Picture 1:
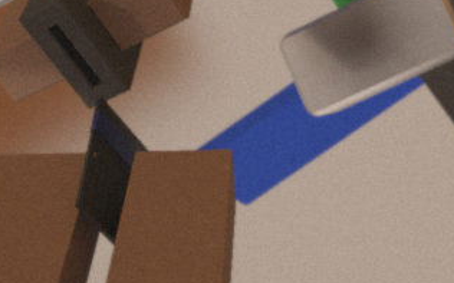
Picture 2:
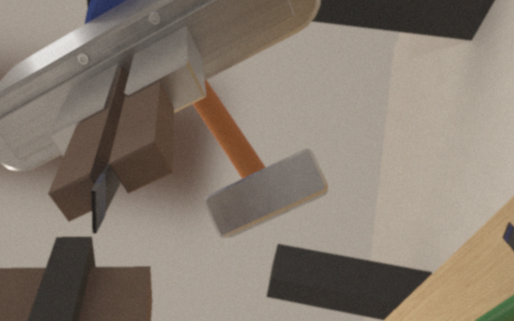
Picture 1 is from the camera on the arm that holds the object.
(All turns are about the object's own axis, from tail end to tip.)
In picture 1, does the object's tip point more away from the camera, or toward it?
away
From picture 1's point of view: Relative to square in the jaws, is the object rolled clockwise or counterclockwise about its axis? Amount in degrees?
counterclockwise, 31.2°
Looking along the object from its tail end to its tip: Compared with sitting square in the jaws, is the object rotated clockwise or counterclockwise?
counterclockwise
